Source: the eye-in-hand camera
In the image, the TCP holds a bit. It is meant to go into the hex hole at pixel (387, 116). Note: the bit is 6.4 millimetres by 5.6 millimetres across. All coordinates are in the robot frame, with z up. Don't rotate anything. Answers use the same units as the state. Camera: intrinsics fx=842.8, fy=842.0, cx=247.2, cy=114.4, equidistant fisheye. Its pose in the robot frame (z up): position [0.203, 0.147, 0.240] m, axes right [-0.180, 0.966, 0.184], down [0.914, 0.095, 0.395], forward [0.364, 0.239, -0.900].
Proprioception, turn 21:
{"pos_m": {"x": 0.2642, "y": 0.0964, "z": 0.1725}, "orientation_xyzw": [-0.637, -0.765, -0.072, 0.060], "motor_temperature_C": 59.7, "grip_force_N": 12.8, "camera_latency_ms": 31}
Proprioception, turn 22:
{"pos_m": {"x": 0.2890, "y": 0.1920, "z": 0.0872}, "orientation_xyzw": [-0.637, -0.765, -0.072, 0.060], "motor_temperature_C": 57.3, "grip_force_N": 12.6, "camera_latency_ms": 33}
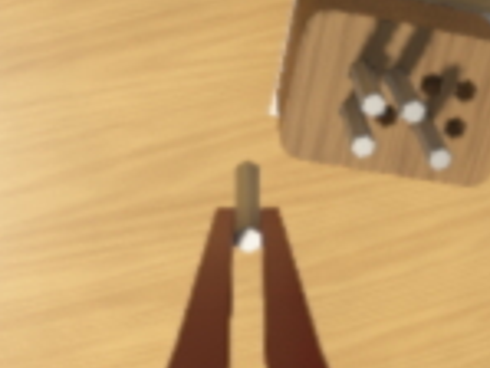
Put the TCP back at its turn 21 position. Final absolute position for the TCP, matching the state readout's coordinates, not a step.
{"x": 0.2642, "y": 0.0964, "z": 0.1725}
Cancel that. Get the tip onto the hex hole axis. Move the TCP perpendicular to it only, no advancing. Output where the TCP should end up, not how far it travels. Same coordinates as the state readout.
{"x": 0.2814, "y": 0.2295, "z": 0.0943}
